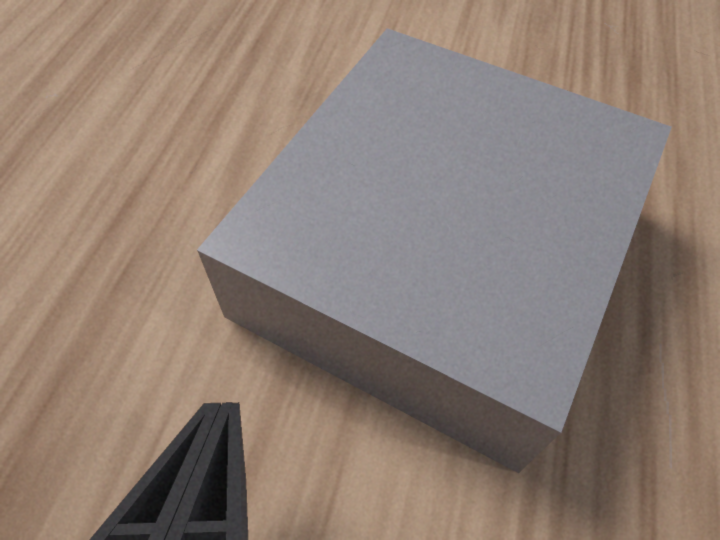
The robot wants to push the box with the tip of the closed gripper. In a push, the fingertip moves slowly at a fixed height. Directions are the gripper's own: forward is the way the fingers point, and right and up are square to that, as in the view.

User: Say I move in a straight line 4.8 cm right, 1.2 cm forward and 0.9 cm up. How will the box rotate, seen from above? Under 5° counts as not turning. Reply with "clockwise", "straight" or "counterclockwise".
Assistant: counterclockwise
